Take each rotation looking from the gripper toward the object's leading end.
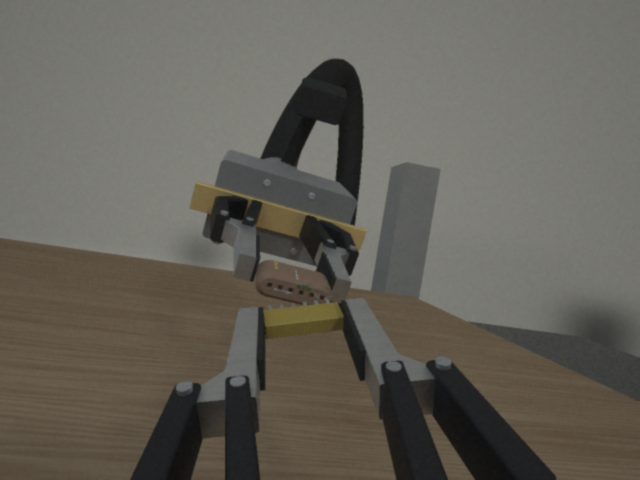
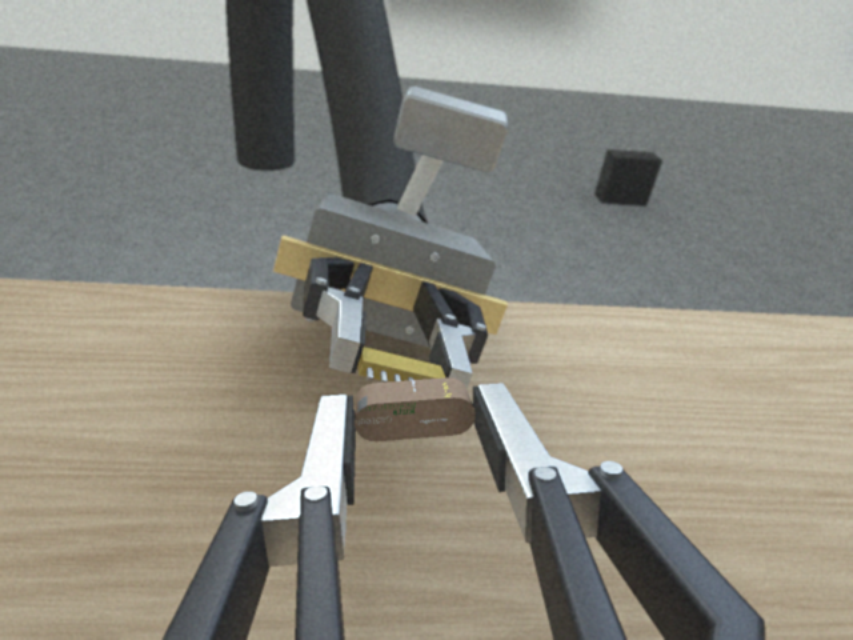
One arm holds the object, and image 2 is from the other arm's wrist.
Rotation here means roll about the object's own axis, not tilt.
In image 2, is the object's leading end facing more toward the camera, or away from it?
Toward
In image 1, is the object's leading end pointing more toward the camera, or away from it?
Away
